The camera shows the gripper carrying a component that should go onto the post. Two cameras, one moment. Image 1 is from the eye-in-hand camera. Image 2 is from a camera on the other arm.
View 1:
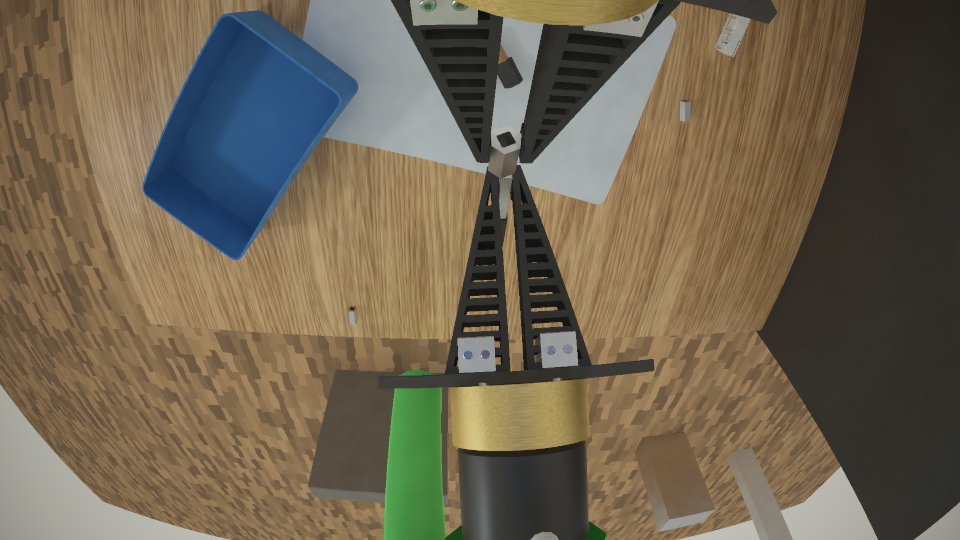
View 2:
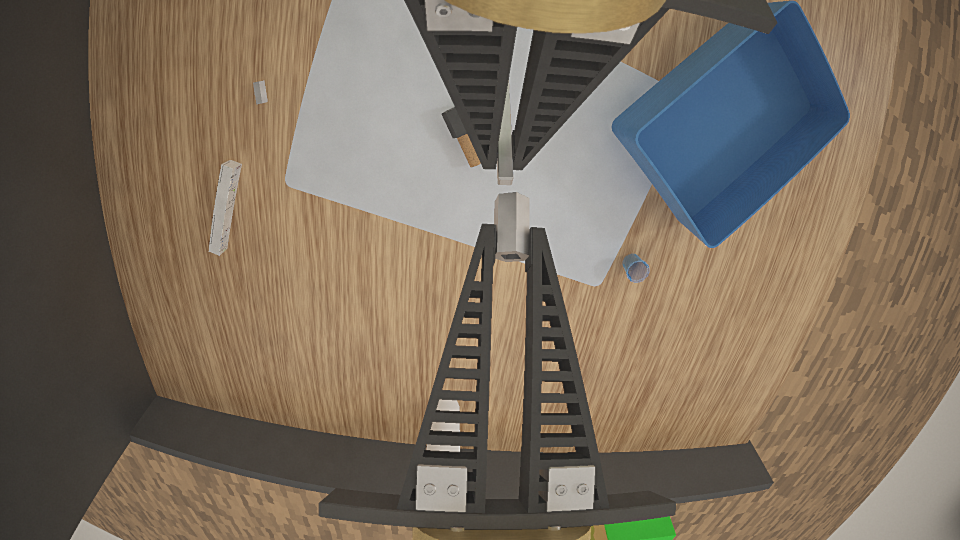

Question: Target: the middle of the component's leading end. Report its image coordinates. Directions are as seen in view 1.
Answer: (501, 165)
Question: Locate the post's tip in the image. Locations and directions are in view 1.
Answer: (506, 171)
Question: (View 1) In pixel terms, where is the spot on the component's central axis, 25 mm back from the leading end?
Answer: (506, 139)
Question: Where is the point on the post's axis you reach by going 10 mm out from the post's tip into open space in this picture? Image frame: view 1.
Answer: (507, 163)
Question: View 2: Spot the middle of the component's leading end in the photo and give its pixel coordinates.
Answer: (511, 199)
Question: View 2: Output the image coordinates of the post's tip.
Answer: (505, 182)
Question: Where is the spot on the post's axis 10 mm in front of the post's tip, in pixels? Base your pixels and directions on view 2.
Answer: (505, 203)
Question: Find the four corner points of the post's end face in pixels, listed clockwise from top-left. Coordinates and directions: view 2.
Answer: (499, 179), (512, 179), (510, 185), (498, 185)
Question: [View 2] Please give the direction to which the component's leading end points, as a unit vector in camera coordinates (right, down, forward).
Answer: [0.04, -0.96, 0.29]
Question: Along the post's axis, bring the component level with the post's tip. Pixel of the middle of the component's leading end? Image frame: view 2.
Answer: (511, 182)
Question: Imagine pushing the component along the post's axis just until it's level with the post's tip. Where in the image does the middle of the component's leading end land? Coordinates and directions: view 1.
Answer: (501, 171)
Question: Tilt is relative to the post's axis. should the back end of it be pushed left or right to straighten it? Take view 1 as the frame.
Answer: left
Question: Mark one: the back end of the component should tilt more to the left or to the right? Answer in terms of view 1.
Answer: left
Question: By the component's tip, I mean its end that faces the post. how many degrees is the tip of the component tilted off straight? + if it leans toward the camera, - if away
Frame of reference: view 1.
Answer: +2°
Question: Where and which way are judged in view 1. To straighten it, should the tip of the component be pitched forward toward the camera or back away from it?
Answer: The tip should be pitched back away from the camera.
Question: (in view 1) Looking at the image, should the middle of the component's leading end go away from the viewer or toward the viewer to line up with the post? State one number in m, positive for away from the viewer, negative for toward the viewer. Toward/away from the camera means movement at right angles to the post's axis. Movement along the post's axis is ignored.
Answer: 0.0004
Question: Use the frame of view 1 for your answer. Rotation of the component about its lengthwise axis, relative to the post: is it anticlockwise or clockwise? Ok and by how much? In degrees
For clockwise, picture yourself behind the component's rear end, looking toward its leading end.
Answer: Anticlockwise, 21°
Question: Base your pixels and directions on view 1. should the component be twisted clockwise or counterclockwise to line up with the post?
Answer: clockwise
